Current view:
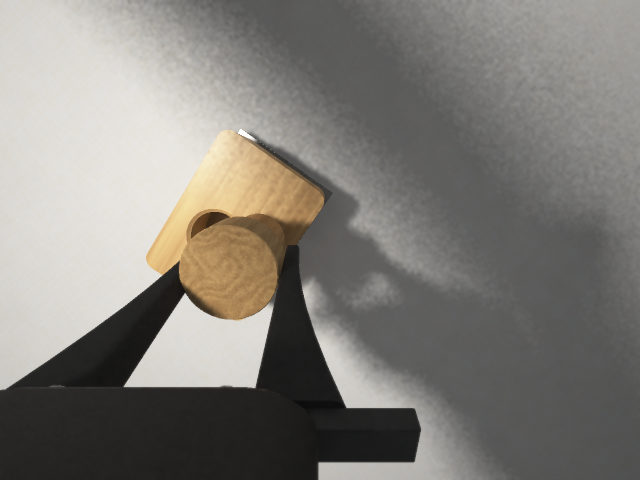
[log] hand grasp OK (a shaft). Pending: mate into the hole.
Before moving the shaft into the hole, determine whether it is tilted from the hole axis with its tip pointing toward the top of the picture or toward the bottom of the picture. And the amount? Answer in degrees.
Up, 1°
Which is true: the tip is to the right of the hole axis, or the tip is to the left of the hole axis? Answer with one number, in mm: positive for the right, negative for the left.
27
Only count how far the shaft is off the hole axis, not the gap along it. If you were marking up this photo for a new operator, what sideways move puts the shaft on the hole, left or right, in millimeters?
Left, 27 mm
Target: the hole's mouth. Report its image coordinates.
(215, 237)
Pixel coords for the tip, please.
(259, 239)
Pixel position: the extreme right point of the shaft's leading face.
(284, 238)
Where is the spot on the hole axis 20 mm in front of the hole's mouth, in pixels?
(202, 245)
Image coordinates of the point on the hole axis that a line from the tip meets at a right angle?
(213, 239)
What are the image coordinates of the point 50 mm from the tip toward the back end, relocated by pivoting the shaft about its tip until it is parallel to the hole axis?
(234, 261)
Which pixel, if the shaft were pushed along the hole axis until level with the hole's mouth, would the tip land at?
(260, 237)
